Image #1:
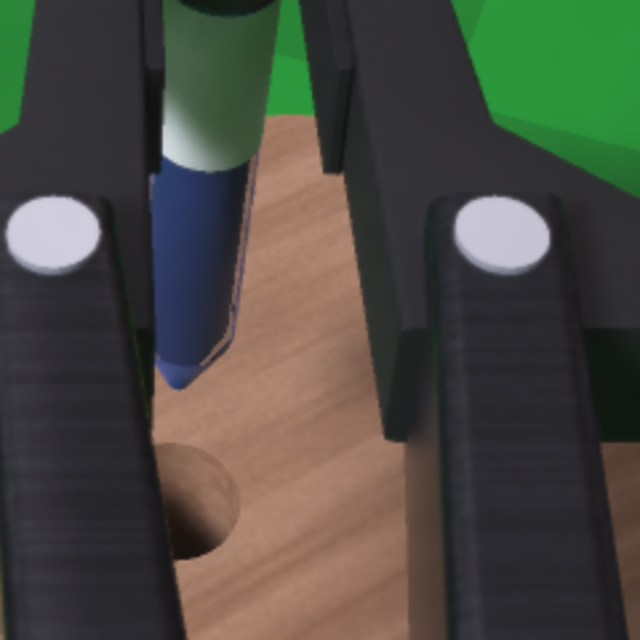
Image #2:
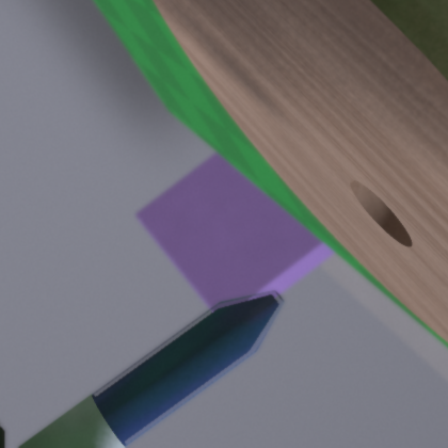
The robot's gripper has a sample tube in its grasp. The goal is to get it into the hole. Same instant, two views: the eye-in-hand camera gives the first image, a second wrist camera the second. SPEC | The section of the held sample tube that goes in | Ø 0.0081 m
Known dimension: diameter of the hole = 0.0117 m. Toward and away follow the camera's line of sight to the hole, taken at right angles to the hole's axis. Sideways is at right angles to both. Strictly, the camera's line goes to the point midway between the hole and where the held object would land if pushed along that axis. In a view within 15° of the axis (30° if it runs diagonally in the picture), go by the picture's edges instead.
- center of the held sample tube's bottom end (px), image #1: [178, 379]
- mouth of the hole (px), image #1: [173, 500]
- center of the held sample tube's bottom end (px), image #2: [279, 296]
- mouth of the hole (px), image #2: [380, 213]
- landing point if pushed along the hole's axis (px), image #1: [171, 513]

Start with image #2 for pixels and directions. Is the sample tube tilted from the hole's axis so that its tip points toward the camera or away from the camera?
away

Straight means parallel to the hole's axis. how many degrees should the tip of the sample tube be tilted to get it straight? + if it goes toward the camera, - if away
+2°
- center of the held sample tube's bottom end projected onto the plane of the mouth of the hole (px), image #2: [385, 215]
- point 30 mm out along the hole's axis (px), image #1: [184, 272]

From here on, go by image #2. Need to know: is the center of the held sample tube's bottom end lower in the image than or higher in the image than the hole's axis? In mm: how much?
lower, 1 mm

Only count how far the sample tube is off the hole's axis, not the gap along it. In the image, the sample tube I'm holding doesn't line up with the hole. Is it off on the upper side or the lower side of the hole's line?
lower
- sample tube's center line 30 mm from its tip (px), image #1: [206, 123]
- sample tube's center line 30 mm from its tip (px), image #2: [105, 422]

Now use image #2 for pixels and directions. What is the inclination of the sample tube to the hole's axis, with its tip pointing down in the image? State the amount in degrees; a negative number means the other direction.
1

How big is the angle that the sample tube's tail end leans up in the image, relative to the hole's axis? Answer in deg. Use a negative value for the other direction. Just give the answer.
1

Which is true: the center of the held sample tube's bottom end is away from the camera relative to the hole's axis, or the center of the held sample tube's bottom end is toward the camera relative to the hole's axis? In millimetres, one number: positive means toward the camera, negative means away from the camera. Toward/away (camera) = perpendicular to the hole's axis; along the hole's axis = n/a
1

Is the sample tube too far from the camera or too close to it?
Too close to the camera, by 1 mm.

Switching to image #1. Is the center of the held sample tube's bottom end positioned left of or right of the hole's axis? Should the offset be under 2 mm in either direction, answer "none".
none
